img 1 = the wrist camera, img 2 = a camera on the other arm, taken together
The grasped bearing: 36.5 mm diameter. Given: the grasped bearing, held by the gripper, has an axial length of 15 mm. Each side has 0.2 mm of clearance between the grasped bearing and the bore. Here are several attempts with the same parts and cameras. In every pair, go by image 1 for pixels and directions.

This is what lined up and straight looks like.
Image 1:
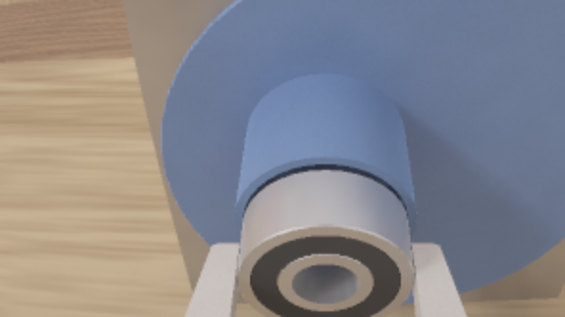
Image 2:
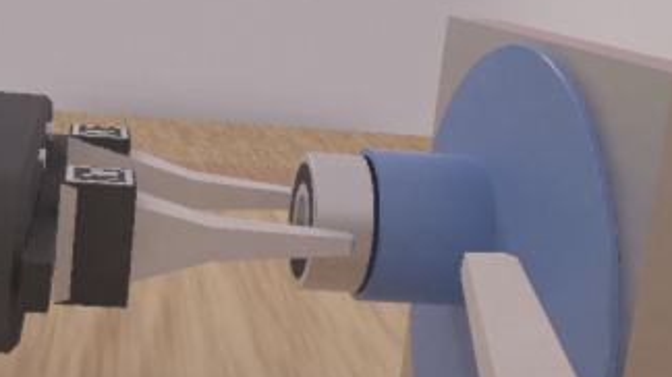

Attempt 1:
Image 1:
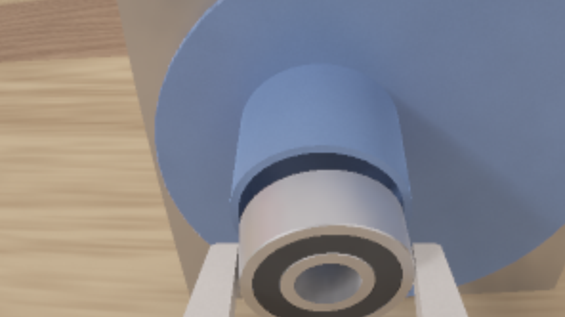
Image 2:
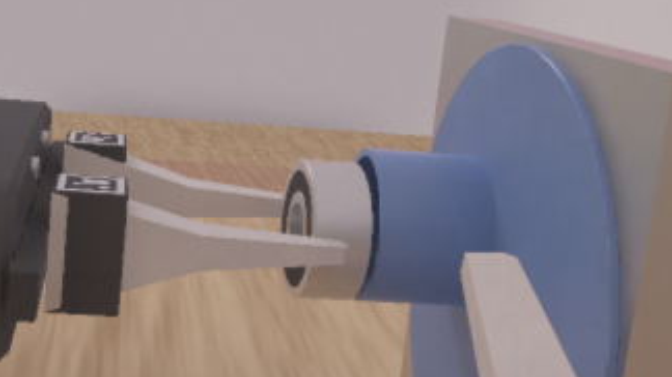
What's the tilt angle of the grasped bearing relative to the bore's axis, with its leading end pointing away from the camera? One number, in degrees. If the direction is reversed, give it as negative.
0
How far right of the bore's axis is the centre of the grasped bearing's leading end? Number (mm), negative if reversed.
0.2
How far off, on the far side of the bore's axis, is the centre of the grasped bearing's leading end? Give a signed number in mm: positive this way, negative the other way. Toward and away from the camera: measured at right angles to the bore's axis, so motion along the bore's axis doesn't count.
2.1
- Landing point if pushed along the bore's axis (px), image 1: (322, 221)
